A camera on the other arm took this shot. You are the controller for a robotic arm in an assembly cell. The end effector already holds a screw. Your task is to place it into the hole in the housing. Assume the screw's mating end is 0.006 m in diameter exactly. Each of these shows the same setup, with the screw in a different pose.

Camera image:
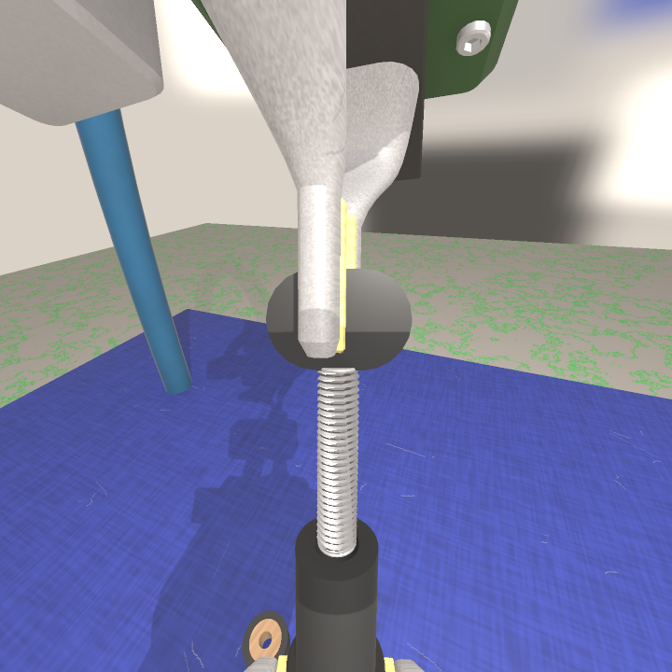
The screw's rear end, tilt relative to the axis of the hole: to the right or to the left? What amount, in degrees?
0 degrees
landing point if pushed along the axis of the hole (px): (336, 542)

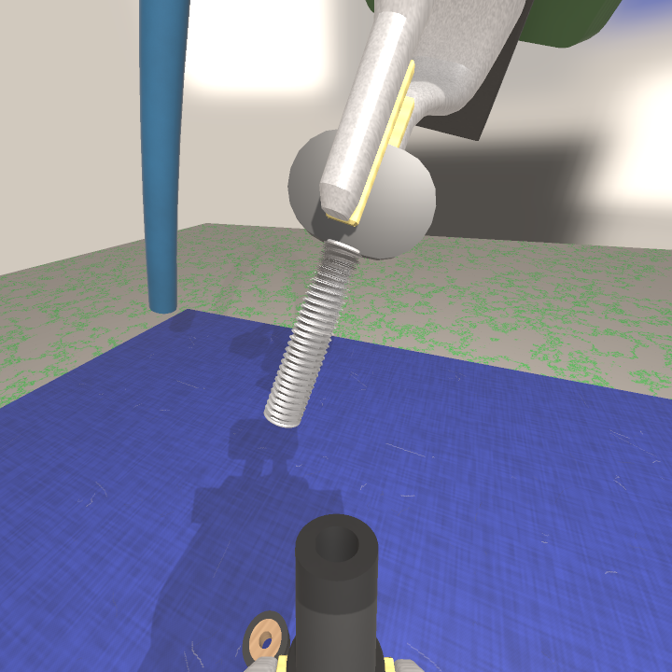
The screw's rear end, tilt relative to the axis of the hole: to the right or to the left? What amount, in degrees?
19 degrees right
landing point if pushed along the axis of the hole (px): (283, 526)

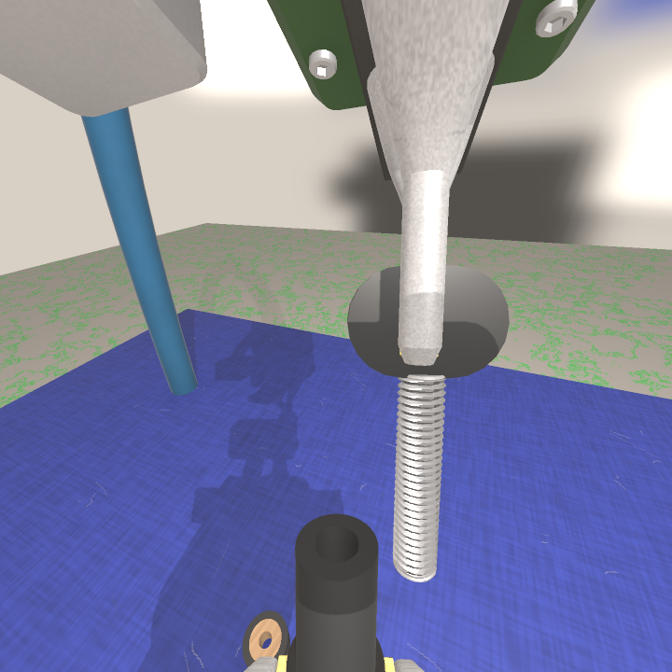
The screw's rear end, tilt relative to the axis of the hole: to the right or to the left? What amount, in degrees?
0 degrees
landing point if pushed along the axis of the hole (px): (414, 564)
